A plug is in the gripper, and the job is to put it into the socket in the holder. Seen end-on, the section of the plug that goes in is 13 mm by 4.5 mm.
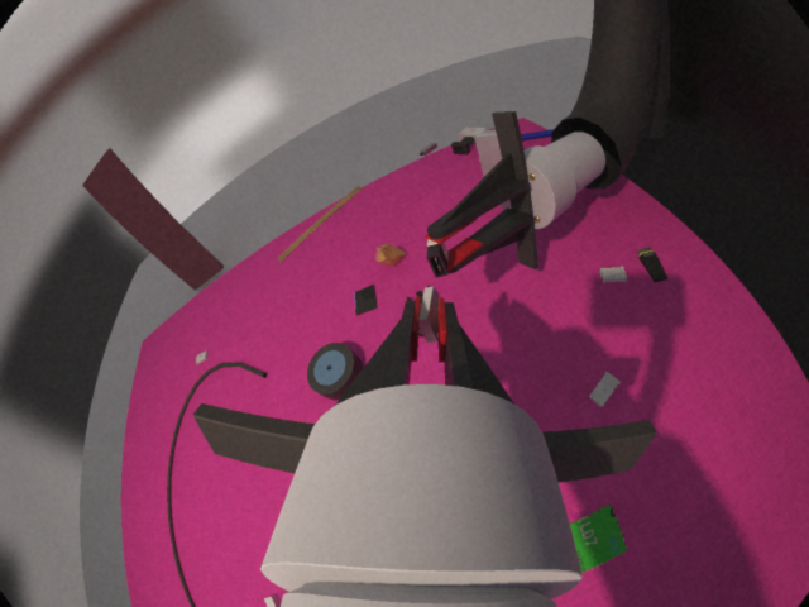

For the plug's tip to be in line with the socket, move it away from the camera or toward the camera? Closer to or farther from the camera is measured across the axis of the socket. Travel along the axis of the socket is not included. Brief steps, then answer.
Leading end at (433, 296), socket at (437, 266)
Gap along the axis ≈ 29.8 mm
Pushed straight in, it lands at (435, 259)
Its miss has a component of 6.3 px toward the camera
Scale that way ≈ 1.37 px/mm
Offset = 6.3 / 1.37 = 4.6 mm
Answer: away
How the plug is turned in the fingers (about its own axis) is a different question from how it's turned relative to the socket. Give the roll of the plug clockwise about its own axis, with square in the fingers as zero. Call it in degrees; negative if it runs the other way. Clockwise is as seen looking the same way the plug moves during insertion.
-21
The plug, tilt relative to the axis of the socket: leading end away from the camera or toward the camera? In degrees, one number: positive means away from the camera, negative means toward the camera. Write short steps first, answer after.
Leading end at (433, 296)
20 mm back along its center line: (428, 325)
If it were straight, that would be at (431, 328)
The difference has a component of 2.1 px toward the camera
At about 1.42 px/mm, that's 2.1 / 1.42 = 1.5 mm
Its rear end leans asin(1.5 / 20) = 4° that way, so its leading end points away from the camera
Answer: 4
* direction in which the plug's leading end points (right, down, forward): [0.18, -0.68, 0.71]
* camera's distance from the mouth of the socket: 17.7 cm
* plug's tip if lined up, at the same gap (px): (436, 303)
